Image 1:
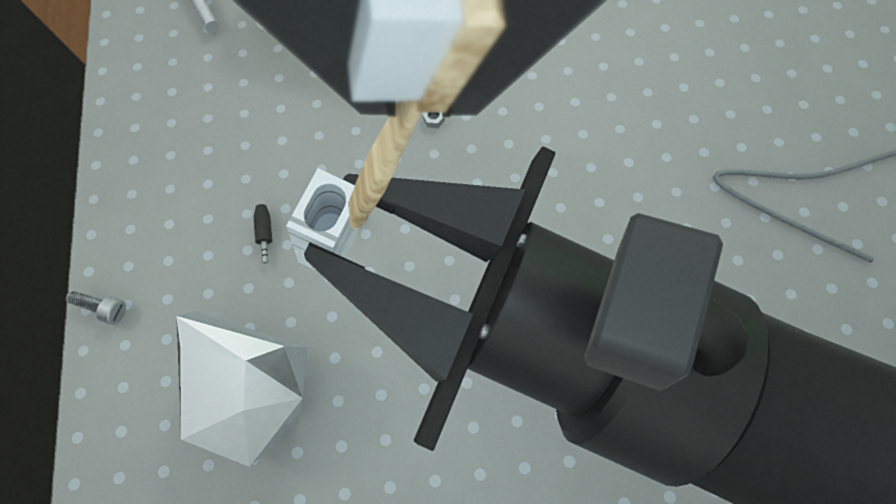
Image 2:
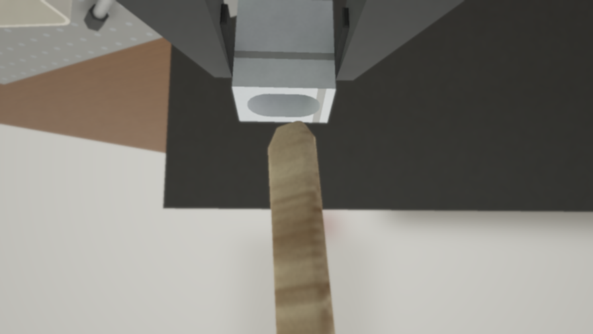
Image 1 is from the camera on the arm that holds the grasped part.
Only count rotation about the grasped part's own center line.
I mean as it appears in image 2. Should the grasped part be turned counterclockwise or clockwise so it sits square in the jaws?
Clockwise
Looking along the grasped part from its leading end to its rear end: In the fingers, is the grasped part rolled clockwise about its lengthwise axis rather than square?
Yes
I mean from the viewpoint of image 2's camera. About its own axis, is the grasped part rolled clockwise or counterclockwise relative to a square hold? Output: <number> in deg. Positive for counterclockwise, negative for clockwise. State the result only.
6.2
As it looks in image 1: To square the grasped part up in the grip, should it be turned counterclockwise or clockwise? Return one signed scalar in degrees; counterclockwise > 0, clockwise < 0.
-6.2
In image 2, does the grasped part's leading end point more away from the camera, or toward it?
Away
